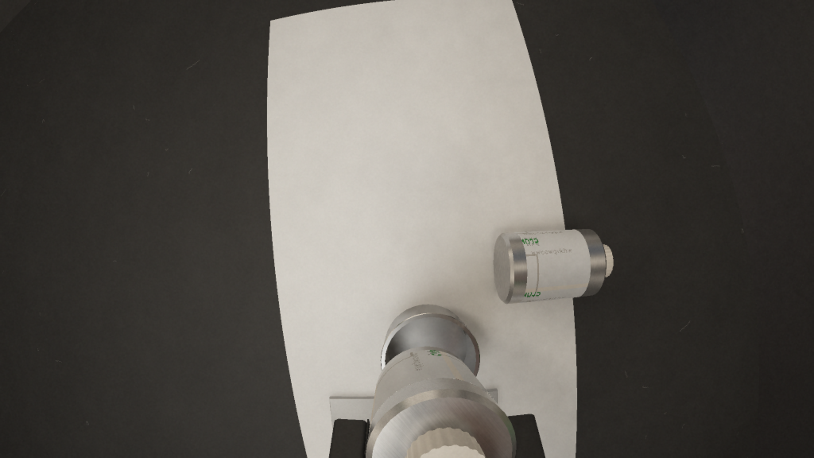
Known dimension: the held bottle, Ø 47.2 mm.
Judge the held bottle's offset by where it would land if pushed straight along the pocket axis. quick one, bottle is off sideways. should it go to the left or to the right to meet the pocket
to the right
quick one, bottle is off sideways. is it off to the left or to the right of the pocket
to the left
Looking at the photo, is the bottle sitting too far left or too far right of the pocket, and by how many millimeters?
Too far left, 6 mm
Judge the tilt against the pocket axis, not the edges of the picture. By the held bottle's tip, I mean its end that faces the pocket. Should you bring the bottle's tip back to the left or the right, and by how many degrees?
The right, 2°
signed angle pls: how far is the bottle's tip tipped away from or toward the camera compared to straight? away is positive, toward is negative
+2°
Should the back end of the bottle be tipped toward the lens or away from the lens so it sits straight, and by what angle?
Away from the lens, 2°
